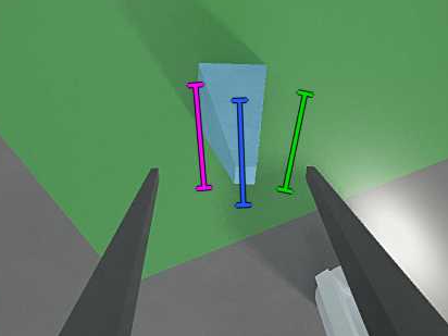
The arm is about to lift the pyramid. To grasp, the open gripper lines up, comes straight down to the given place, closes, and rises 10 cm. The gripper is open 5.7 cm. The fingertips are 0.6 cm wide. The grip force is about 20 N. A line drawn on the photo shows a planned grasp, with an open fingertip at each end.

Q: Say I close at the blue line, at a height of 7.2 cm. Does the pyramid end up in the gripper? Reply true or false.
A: true
